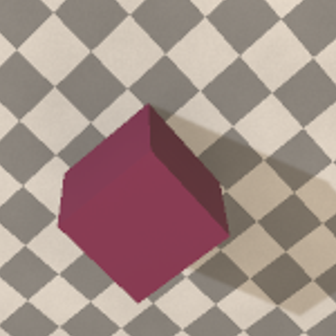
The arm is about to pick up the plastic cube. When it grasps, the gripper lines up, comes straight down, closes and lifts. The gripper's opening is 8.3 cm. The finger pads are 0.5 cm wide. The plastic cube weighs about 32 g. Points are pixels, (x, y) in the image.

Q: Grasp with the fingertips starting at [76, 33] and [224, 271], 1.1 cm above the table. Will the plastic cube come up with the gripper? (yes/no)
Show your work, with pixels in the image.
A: Way in: clear.
The fingers overlap it by 2.2 cm from their tips.
Width at the pads: 3.5 cm
Once gripped, the pads press on it about 5° from head-on.
Weight: about 32 g
Center of mass: [143, 203], 0.8 cm horizontally from the middle of where it's gripped
The pads can hold that.
Answer: yes
